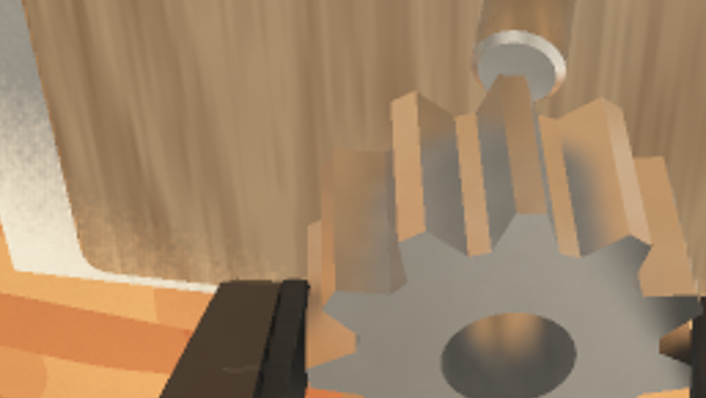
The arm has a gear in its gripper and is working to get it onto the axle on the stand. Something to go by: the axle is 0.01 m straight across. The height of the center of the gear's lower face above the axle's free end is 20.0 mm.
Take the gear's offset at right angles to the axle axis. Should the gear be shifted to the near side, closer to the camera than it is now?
Yes
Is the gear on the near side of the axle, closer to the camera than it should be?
No
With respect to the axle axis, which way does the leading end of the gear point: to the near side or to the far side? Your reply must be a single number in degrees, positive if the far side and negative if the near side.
5
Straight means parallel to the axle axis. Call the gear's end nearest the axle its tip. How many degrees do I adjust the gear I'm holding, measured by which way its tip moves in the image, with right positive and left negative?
11°
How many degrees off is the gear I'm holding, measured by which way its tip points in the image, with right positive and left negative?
-11°
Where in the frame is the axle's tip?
(517, 73)
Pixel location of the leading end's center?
(492, 218)
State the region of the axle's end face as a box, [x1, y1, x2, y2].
[478, 42, 556, 103]
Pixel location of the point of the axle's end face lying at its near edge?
(522, 43)
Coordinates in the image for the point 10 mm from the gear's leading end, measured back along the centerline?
(501, 294)
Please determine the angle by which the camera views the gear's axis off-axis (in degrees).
43
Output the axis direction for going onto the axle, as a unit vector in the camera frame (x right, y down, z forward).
[0.10, -0.70, 0.71]
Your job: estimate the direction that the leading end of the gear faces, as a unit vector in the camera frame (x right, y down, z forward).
[-0.11, -0.66, 0.74]
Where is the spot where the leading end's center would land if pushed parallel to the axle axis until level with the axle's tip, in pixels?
(517, 81)
